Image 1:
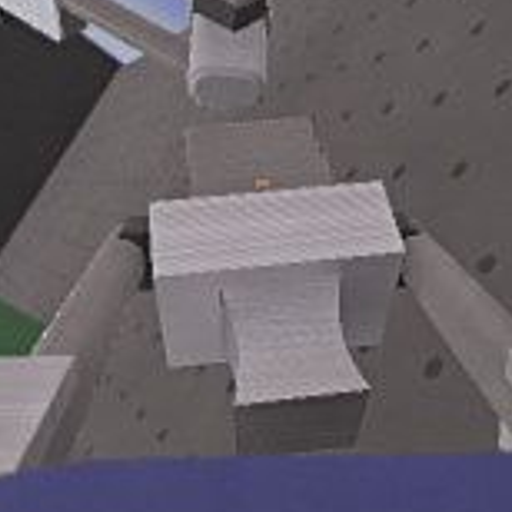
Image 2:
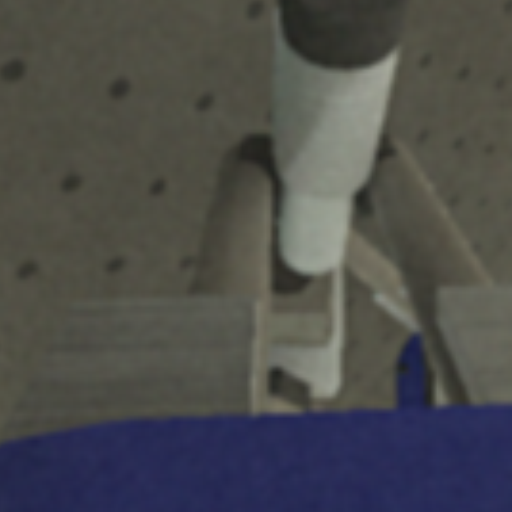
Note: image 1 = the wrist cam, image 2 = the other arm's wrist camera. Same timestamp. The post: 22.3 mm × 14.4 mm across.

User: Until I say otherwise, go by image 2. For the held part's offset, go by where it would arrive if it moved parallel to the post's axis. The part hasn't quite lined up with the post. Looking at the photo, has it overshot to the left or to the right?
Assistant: It has overshot to the left.

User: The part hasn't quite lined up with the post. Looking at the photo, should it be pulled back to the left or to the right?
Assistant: It should be pulled back to the right.

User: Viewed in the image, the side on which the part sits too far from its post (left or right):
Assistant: Left

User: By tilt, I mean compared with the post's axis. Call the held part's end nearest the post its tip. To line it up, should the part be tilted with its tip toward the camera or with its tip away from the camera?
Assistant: Tilt it 7° with its tip away from the camera.

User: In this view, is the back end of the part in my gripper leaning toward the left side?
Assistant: Yes

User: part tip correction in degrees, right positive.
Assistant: -2

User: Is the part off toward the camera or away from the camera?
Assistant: away from the camera

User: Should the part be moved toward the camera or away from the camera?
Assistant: toward the camera
